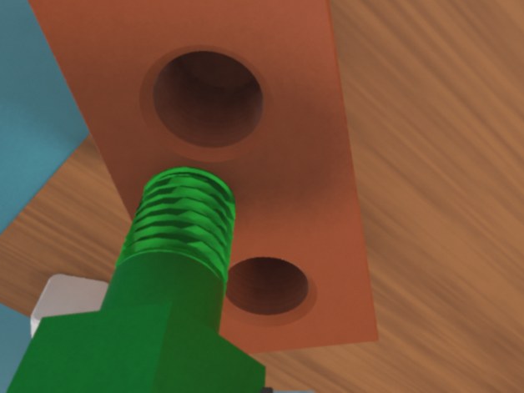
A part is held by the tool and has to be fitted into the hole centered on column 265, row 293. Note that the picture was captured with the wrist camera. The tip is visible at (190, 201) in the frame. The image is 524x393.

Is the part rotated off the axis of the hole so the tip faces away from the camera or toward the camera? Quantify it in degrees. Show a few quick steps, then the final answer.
If it were straight, the part would be seen about 41° from end-on
It's seen about 41° from end-on
Its back end leans 41 - 41 = 0°
Answer: 0 degrees
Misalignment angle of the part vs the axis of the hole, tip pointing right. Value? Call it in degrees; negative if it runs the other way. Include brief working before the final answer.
Tip at (190, 201)
30 mm back along its center line: (160, 321)
If it were straight, that would be at (160, 321)
The difference has a component of 0.0 px right
At about 6.23 px/mm, that's 0.0 / 6.23 = 0.0 mm
Its back end leans asin(0.0 / 30) = 0° that way
Answer: 0
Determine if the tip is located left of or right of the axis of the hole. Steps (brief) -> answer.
Tip at (190, 201), hole at (265, 293)
Gap along the axis ≈ 0.1 mm
Pushed straight in, it lands at (190, 201)
Its miss has a component of 86.4 px left
Scale that way ≈ 4.46 px/mm
Offset = 86.4 / 4.46 = 19.4 mm
Answer: Left
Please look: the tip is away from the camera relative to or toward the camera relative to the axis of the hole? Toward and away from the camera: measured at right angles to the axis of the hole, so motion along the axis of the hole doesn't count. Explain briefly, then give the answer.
Tip at (190, 201), hole at (265, 293)
Gap along the axis ≈ 0.1 mm
Pushed straight in, it lands at (190, 201)
Its miss has a component of 82.3 px toward the camera
Scale that way ≈ 3.18 px/mm
Offset = 82.3 / 3.18 = 25.9 mm
Answer: Toward
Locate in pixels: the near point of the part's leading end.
(193, 167)
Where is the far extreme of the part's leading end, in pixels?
(188, 233)
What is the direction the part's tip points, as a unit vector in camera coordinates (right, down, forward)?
[0.02, -0.55, 0.83]
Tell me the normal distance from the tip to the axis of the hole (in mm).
32.3 mm
